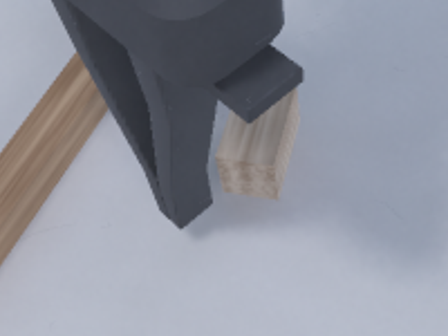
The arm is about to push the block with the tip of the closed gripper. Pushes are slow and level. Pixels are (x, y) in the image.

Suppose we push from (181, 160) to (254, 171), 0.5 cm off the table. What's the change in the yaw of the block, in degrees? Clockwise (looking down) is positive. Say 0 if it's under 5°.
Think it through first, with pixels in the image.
In the image, it goes mostly right.
The center of mass is at (259, 137). Projected to the push's height, it's at (261, 148).
The push's line passes below the center of mass.
Pushing right, below the center of mass, turns it counterclockwise.
Answer: -46
